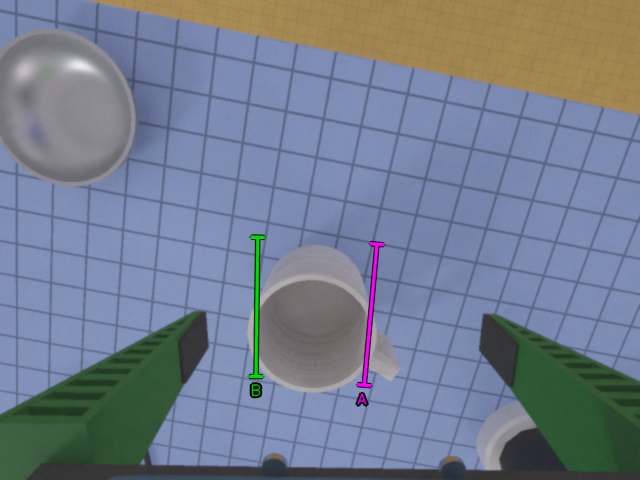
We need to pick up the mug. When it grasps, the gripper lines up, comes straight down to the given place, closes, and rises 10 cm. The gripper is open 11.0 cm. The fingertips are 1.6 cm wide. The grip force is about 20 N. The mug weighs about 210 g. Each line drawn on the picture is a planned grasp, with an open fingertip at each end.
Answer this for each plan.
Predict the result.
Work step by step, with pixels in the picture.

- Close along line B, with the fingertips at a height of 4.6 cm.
Open fingertips: (256, 376) and (257, 237)
Way in: clear.
The fingers overlap it by 3.2 cm from their tips.
They meet a corner or a slope.
That's too steep for friction to hold.
Answer: It slips out as the fingers close.
